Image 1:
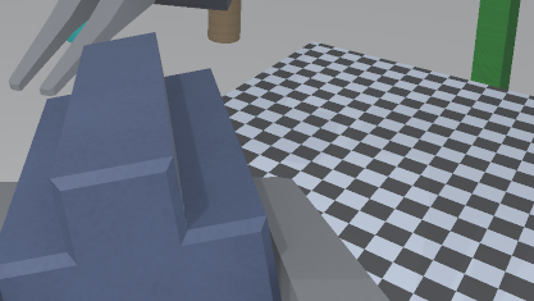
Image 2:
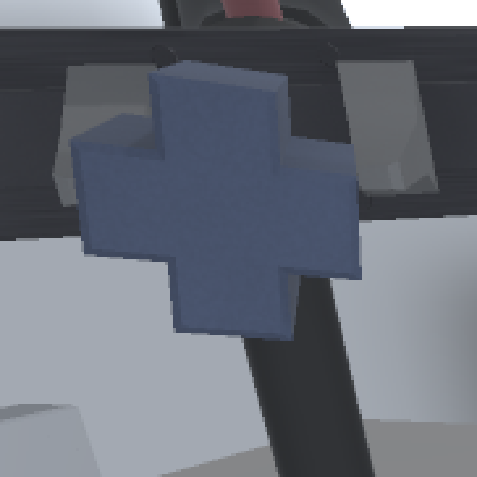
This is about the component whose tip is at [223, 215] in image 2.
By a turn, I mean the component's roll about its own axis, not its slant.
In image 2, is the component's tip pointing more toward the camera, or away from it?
toward
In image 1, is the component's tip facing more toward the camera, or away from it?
away
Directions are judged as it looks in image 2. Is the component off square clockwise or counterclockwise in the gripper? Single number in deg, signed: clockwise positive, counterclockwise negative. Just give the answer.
10
